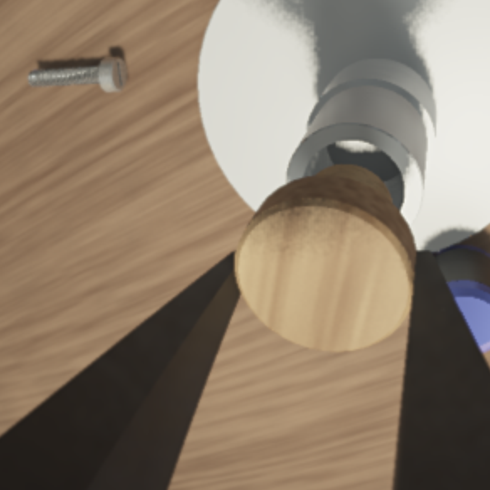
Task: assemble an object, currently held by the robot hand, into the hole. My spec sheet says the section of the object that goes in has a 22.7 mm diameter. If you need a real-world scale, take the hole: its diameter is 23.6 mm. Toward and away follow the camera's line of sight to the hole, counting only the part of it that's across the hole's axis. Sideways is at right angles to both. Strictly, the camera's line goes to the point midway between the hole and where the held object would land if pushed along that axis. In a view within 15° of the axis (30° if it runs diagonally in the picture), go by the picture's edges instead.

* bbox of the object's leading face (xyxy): [304, 164, 392, 244]
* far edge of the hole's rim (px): (339, 232)
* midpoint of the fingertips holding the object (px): (331, 259)
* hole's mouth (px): (353, 189)
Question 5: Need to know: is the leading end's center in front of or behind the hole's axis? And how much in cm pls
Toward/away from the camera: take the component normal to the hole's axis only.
0.00 cm
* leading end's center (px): (348, 205)
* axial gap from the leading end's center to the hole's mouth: 0.82 cm
